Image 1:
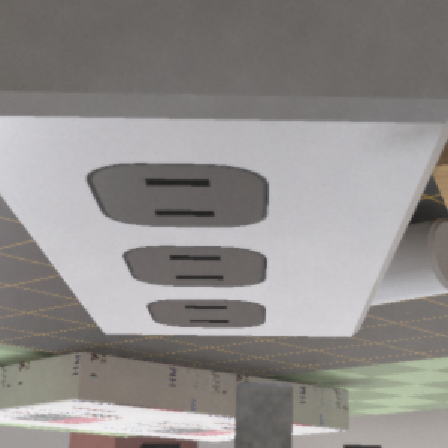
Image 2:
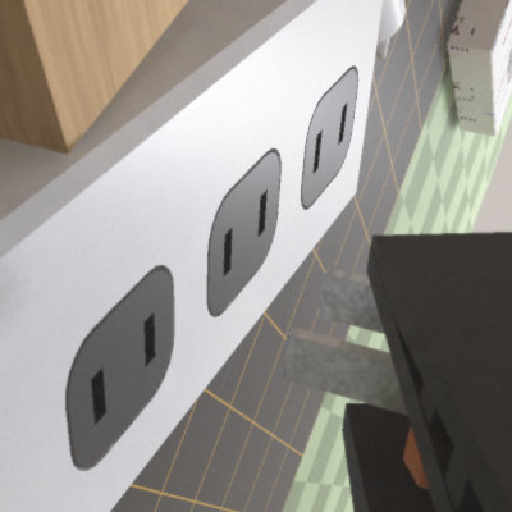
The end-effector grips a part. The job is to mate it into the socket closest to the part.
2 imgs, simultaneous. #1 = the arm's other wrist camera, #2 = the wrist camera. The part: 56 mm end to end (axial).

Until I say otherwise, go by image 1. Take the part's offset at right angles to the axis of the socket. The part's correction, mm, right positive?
-10.8 mm

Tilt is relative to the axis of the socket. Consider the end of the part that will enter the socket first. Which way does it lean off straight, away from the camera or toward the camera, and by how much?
Toward the camera, 3°

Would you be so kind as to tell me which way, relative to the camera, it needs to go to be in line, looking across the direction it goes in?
Toward the camera
